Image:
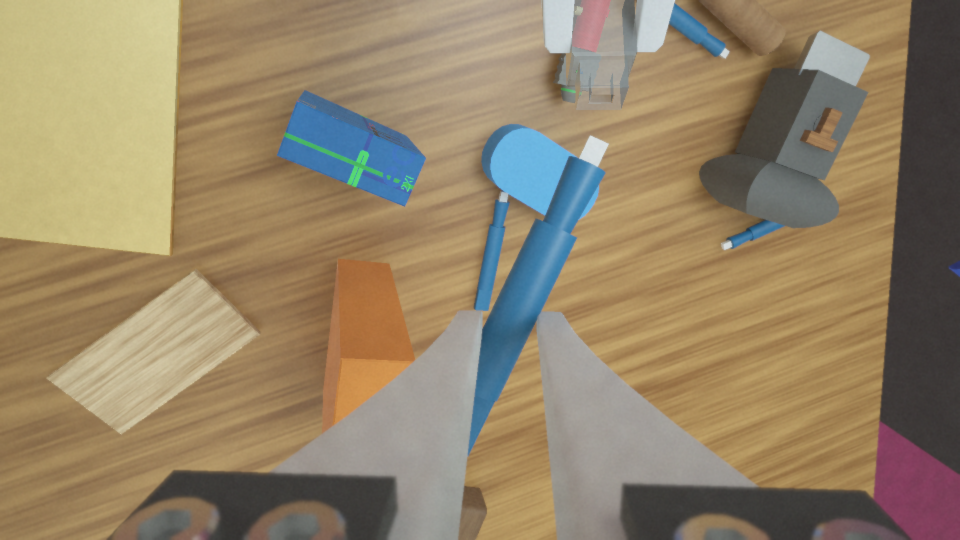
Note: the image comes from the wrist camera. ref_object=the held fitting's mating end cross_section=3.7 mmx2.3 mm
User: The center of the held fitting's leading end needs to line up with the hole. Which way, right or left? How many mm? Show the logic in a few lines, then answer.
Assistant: Tip at (598, 140), hole at (601, 99)
Gap along the axis ≈ 6.9 mm
Pushed straight in, it lands at (597, 107)
Its miss has a component of 4.2 px left
Scale that way ≈ 5.57 px/mm
Offset = 4.2 / 5.57 = 0.8 mm
Final answer: Right, 0.8 mm

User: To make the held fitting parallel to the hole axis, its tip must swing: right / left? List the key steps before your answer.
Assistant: Tip at (598, 140)
50 mm back along its center line: (482, 380)
If it were straight, that would be at (609, 423)
The difference has a component of 134.0 px left
At about 5.68 px/mm, that's 134.0 / 5.68 = 23.6 mm
Its tail end leans asin(23.6 / 50) = 28° that way, so its tip points right
Final answer: Left

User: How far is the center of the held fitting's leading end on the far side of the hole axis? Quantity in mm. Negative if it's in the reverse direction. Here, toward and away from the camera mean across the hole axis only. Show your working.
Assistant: Tip at (598, 140), hole at (601, 99)
Gap along the axis ≈ 6.9 mm
Pushed straight in, it lands at (597, 107)
Its miss has a component of 7.6 px to the far side
Scale that way ≈ 2.98 px/mm
Offset = 7.6 / 2.98 = 2.6 mm
Final answer: 2.6

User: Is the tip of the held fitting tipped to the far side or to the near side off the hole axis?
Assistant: Near side

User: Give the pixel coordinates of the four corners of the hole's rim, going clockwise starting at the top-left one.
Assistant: (591, 95), (613, 95), (611, 103), (589, 103)

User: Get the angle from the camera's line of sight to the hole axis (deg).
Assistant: 58°

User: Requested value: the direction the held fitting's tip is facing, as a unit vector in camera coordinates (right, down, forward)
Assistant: [0.43, -0.90, -0.10]
